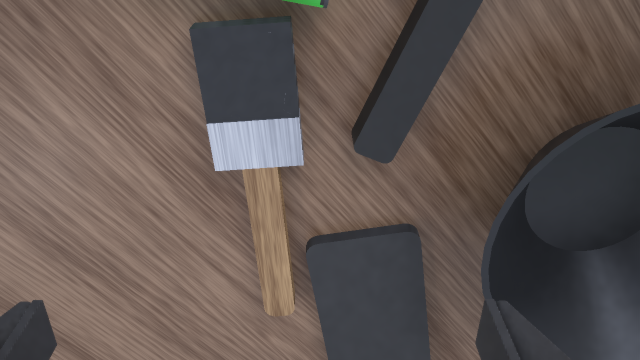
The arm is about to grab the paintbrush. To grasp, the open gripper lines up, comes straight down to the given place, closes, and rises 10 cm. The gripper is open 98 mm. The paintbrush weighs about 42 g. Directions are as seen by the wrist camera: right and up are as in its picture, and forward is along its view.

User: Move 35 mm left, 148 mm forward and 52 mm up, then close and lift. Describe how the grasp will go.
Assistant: It's held firmly, and lifts cleanly.
